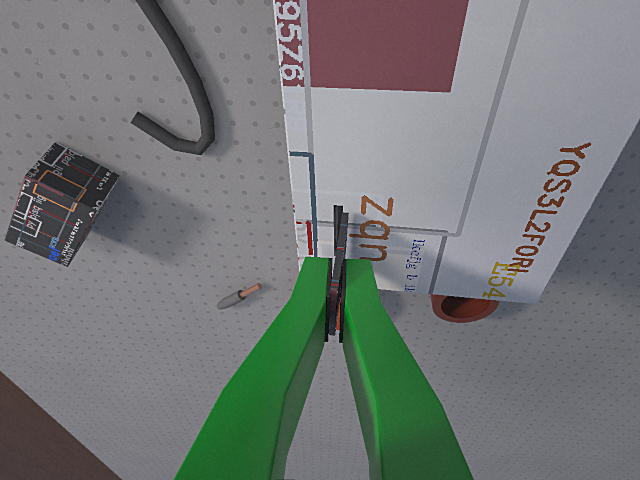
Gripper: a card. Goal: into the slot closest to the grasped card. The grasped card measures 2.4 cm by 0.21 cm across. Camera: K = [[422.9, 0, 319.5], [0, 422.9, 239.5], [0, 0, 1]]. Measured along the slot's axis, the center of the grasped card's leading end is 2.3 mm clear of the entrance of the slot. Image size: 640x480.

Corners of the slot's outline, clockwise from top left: (333, 205), (343, 205), (342, 256), (333, 256)
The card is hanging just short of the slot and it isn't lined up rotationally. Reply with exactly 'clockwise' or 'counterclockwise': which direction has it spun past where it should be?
clockwise
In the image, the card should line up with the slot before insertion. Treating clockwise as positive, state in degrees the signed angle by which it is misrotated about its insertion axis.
+2°
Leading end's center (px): (343, 237)
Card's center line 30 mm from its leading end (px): (333, 308)
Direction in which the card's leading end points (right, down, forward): [0.14, -0.71, 0.69]
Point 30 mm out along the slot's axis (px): (327, 301)
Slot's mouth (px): (338, 232)
